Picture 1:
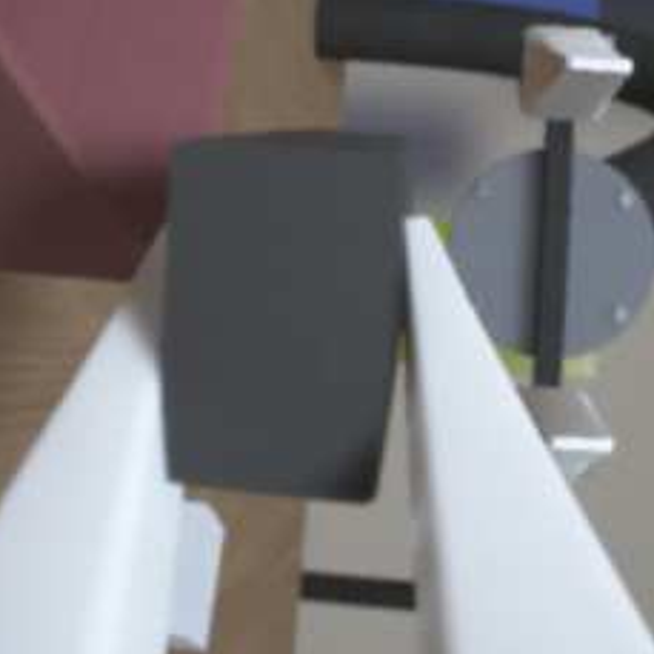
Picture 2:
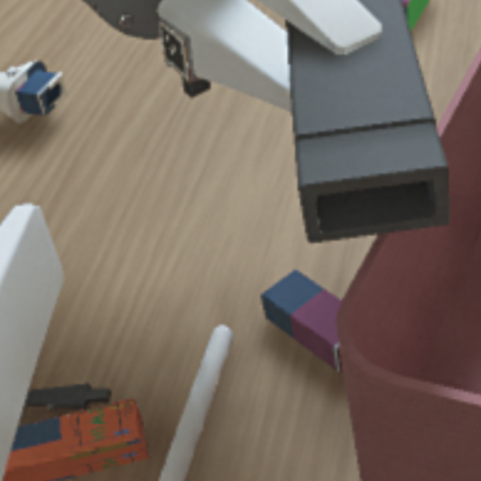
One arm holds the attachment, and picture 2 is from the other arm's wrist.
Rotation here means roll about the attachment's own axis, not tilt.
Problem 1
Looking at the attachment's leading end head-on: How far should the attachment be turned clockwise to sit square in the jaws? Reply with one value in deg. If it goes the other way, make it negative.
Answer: 6
